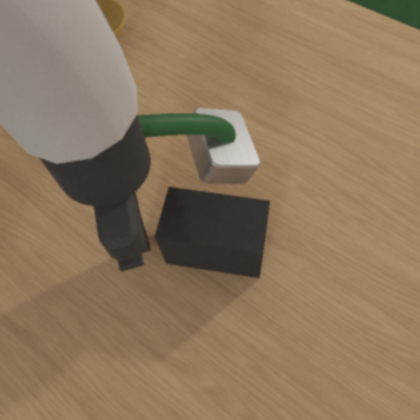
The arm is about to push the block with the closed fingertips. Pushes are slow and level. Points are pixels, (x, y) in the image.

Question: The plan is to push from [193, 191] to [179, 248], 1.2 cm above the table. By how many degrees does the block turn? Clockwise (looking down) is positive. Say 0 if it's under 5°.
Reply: -51
